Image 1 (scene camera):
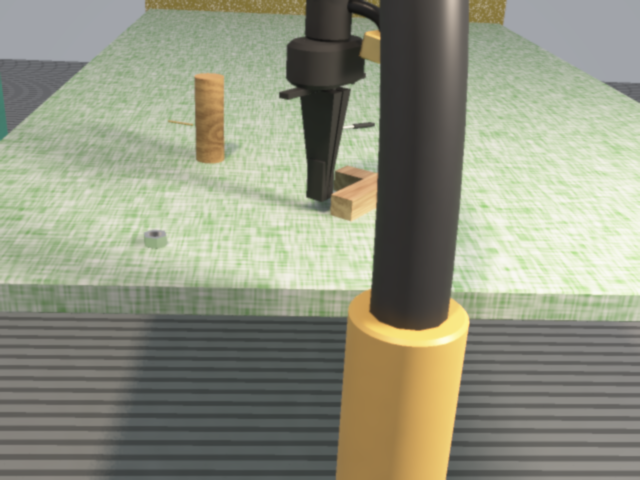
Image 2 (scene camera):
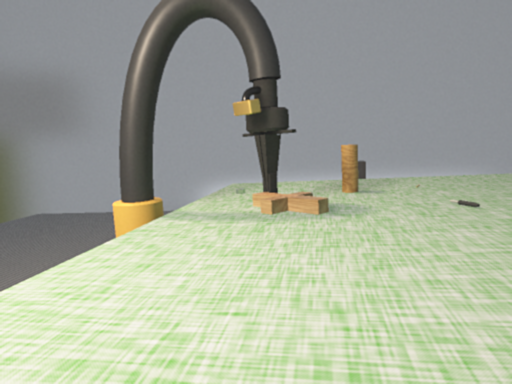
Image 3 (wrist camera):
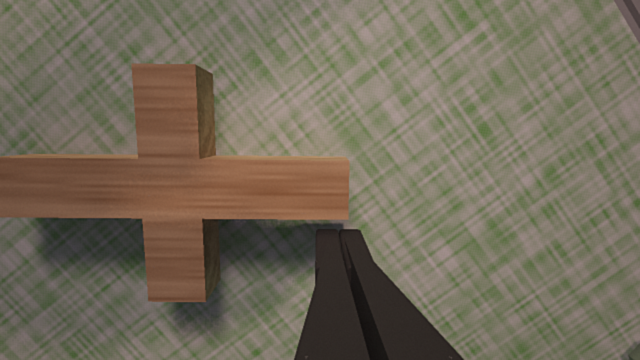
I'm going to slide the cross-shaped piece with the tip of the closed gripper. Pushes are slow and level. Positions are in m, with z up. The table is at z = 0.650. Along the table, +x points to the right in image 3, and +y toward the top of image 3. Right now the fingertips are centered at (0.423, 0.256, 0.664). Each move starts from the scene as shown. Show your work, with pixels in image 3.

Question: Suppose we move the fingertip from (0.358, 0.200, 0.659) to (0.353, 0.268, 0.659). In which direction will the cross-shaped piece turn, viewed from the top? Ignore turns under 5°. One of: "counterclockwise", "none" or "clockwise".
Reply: Center of mass: (181, 184)
Path: (207, 352) to (191, 222)
Looking along the push, its line passes 0.001 m right of the center of mass.
That leaves almost no lever to turn it.
Answer: none

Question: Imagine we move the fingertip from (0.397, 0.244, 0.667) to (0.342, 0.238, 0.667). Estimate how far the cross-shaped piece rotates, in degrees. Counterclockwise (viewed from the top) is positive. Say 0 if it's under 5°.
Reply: Center of mass: (181, 184)
Path: (281, 276) to (164, 288)
Looking along the push, its line passes 0.047 m left of the center of mass.
Pushing on the left turns it clockwise.
Answer: -25
